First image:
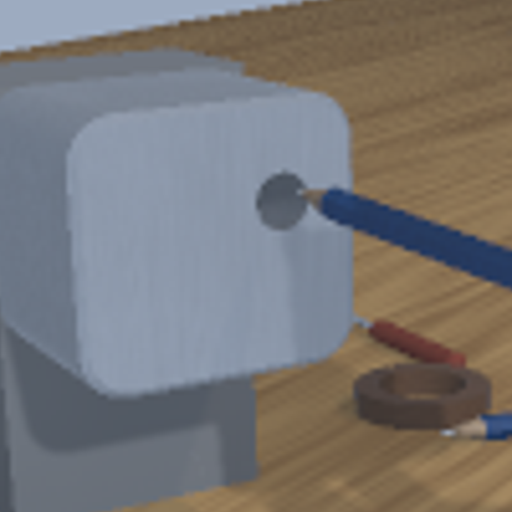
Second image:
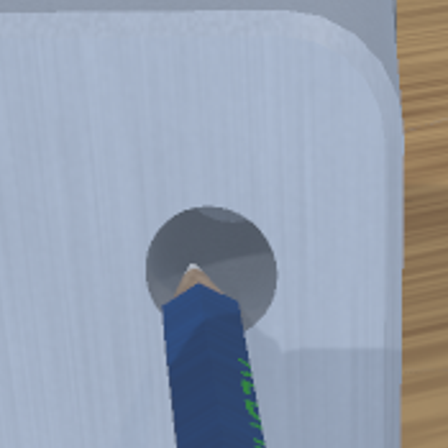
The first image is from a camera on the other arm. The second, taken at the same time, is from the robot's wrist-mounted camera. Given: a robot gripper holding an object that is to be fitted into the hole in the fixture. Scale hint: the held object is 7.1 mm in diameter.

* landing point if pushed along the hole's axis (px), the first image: (278, 184)
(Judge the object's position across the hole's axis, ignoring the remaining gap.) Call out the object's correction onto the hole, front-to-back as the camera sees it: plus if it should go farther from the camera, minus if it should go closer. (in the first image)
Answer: +2.3 mm
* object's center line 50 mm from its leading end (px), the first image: (464, 252)
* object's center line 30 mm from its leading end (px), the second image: (218, 437)
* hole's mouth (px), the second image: (211, 274)
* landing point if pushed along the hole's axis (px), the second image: (199, 232)
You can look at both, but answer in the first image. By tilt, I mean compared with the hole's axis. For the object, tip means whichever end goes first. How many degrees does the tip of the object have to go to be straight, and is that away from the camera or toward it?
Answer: 8.3°, away from the camera
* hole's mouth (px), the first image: (282, 201)
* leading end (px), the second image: (192, 267)
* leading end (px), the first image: (299, 191)
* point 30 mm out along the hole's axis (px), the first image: (356, 227)
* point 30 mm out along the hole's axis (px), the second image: (188, 409)
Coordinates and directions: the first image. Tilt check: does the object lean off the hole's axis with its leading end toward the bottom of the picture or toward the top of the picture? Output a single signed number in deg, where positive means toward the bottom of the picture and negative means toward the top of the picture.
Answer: -1.1
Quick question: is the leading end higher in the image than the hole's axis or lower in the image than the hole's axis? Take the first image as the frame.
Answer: higher
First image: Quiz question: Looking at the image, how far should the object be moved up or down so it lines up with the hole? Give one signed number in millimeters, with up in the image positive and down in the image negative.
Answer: -3.1 mm
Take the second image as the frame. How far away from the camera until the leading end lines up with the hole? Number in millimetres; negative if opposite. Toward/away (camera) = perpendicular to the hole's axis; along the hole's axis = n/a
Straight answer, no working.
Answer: 3.4
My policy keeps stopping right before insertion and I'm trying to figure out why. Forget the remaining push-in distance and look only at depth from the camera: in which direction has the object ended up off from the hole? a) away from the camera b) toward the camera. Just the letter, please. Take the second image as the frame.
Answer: b
